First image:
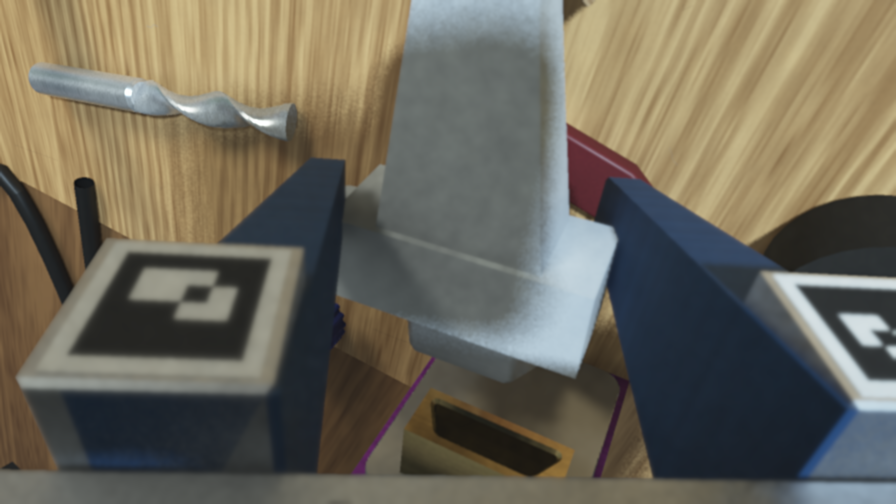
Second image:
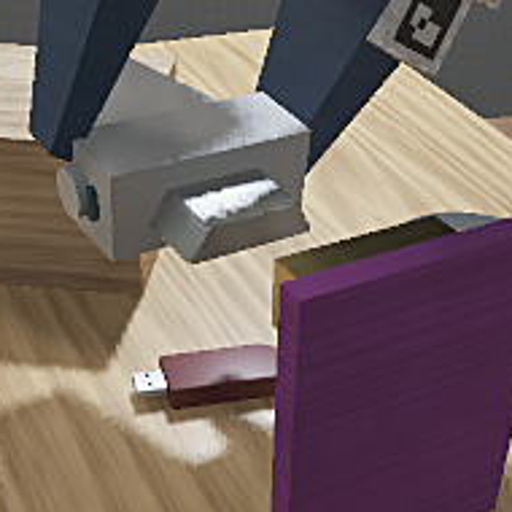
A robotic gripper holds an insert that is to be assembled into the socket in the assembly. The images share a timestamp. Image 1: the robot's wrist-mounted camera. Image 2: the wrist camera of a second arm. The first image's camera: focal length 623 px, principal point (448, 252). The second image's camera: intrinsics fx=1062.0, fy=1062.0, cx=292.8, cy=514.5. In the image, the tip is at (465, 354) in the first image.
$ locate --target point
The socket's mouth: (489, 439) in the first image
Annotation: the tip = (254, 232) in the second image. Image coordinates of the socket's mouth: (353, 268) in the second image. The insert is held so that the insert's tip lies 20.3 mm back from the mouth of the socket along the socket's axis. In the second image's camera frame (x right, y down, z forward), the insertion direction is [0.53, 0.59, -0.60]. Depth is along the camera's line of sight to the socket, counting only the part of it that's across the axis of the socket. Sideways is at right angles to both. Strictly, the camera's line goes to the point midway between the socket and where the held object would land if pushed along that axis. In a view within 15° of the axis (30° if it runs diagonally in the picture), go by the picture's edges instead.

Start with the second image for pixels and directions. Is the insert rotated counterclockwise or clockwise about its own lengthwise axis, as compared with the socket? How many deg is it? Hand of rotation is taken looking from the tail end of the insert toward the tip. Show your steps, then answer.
Across its tip, its midline runs from (195, 248) to (309, 216)
Matched to the socket, that would run from (195, 249) to (309, 216)
So it's rolled about 1° counterclockwise
So: counterclockwise, 1°
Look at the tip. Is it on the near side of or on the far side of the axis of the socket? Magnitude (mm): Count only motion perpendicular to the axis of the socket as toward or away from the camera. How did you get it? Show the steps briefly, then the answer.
The second image: tip at (254, 232), socket at (353, 268)
The first image: tip at (465, 354), socket at (489, 439)
Let g be the gap along the axis, d the offset away from the second image's camera, and s the offset downward in the second image
s ≈ 6.3 mm
In the second image it looks 18.6 mm out along the axis: 0.72 g - 0.69 d + 0.02 s = 18.6
In the first image it looks 14.1 mm out along the axis: 0.61 g + 0.44 d + 0.66 s = 14.1
Solving: g = 20.3 mm, d = -5.6 mm
So: near side, 5.6 mm
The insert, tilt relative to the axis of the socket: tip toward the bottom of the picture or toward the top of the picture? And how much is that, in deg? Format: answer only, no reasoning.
down, 2°
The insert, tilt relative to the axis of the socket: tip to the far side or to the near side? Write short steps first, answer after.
Tip at (254, 232)
50 mm back along its center line: (124, 113)
If it were straight, that would be at (135, 131)
The difference has a component of 20.0 px to the near side
At about 4.2 px/mm, that's 20.0 / 4.2 = 4.8 mm
Its tail end leans asin(4.8 / 50) = 6° that way, so its tip points to the far side
So: far side
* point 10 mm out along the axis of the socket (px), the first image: (496, 408)
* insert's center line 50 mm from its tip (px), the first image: (480, 121)
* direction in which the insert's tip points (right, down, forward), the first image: [-0.02, 0.76, 0.64]
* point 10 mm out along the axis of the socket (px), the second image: (322, 243)
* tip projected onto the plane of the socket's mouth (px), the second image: (313, 283)
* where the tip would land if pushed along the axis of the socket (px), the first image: (454, 421)
